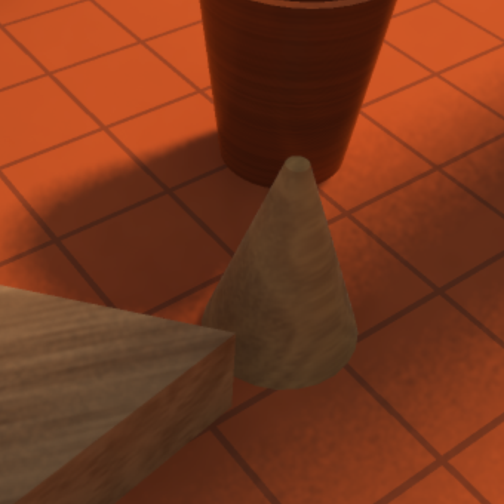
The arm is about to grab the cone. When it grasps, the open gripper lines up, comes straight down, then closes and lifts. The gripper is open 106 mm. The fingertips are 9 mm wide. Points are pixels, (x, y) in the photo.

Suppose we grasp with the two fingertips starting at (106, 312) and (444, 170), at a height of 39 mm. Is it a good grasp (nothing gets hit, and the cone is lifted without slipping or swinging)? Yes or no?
Yes
